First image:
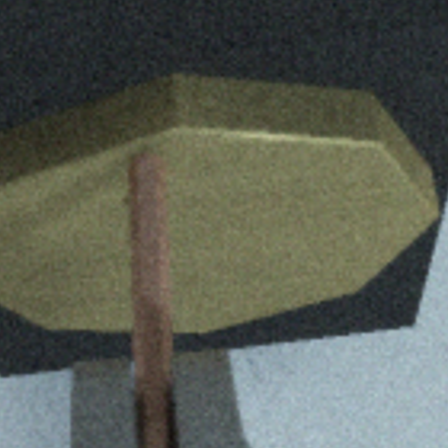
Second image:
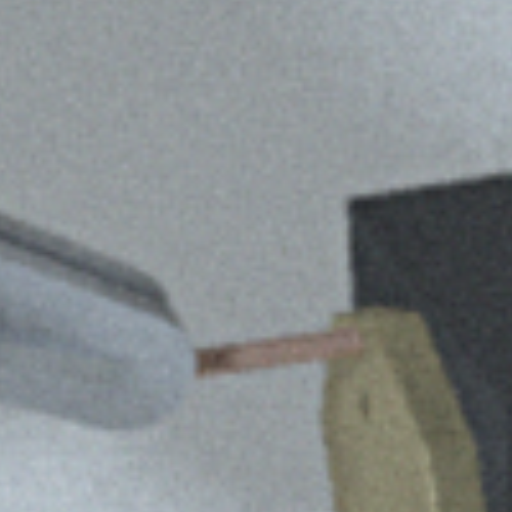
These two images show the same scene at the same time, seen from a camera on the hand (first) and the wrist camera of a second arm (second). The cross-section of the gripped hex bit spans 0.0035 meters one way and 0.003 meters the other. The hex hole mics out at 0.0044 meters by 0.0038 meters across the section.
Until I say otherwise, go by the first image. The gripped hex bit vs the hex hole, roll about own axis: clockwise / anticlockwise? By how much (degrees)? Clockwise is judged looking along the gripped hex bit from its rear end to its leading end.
Unclear from this view: somewhere between 36.0° clockwise and 4.0° anticlockwise. I'd look again from closer, or from another side.
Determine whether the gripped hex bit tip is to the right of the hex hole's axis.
Yes
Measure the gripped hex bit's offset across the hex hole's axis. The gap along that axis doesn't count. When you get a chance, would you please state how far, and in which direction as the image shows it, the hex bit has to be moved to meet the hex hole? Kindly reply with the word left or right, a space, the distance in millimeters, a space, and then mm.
left 1 mm
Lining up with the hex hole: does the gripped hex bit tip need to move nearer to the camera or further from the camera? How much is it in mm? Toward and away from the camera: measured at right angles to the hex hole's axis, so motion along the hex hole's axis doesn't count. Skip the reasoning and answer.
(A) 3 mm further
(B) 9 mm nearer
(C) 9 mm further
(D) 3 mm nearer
C
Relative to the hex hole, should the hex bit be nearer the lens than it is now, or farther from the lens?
Farther
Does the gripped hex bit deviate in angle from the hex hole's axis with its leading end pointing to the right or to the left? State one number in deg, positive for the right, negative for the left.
3.8
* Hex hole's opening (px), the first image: (141, 198)
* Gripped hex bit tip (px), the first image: (146, 160)
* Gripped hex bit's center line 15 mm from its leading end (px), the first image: (152, 312)
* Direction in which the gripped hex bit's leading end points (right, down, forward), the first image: [-0.05, -0.93, 0.38]
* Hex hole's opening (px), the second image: (364, 402)
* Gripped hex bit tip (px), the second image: (359, 340)
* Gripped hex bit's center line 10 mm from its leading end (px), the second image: (277, 352)
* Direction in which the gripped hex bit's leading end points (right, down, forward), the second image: [0.96, -0.14, 0.23]
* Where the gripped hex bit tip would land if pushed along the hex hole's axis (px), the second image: (364, 339)
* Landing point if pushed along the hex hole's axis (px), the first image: (146, 154)
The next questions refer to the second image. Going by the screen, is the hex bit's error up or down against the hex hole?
The error is up on the screen.
